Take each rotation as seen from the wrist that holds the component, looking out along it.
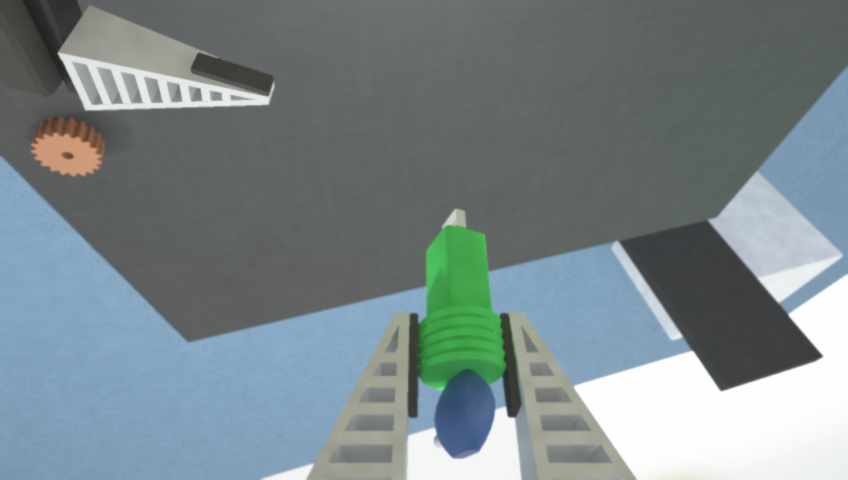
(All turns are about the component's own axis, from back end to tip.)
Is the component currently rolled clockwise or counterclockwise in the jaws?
clockwise

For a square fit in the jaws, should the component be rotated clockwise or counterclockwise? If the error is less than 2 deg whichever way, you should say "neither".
counterclockwise

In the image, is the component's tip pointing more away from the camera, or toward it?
away
